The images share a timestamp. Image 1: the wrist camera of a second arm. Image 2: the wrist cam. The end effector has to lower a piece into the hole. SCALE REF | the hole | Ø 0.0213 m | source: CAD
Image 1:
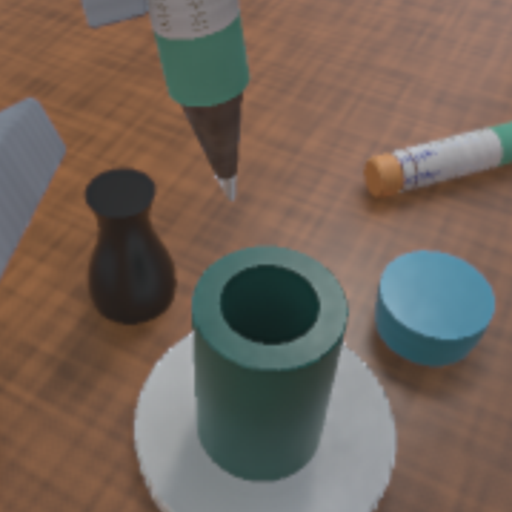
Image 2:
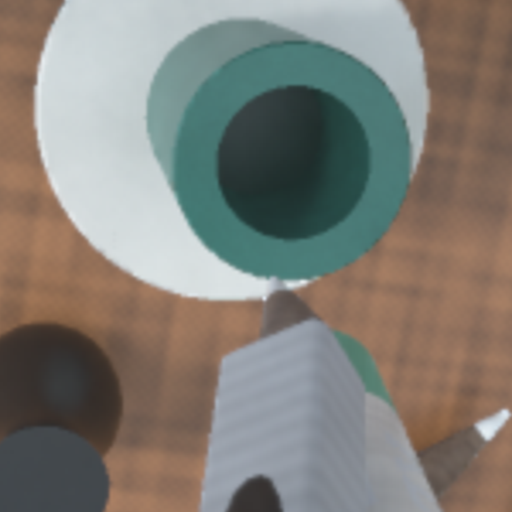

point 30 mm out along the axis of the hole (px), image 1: [278, 201]

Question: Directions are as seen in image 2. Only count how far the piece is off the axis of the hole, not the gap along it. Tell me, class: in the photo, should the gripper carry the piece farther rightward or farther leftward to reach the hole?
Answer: It should carry it farther rightward.

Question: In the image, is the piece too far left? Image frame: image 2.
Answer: Yes
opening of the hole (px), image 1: [269, 302]
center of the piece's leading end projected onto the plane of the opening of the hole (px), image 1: [230, 269]
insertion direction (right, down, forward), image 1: [0.02, 0.68, 0.73]
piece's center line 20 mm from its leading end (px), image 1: [214, 114]

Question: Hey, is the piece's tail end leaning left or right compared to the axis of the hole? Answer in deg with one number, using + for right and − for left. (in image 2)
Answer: -1

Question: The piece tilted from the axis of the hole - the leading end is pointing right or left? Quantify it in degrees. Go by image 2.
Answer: 1° right
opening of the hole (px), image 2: [294, 163]

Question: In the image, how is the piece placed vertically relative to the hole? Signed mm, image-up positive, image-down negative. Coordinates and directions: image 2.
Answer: -11 mm

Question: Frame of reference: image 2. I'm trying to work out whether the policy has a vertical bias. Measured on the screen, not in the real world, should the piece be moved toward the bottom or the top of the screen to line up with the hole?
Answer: Top
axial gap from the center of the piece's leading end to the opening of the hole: 22 mm
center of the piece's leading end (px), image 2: [274, 282]
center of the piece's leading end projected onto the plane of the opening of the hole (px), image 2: [248, 242]
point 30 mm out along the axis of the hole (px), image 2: [340, 207]
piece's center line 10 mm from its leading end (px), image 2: [286, 319]
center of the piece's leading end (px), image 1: [231, 198]

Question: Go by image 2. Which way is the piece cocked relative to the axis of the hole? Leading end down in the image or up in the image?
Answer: up

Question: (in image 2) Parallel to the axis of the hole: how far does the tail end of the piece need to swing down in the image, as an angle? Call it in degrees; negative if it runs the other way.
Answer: -10

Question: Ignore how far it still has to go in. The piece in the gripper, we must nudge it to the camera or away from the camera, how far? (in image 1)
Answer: To the camera, 9 mm.

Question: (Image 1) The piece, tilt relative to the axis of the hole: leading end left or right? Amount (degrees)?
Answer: 10° right

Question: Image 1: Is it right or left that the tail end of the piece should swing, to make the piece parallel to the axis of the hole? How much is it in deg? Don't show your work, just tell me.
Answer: 10° right
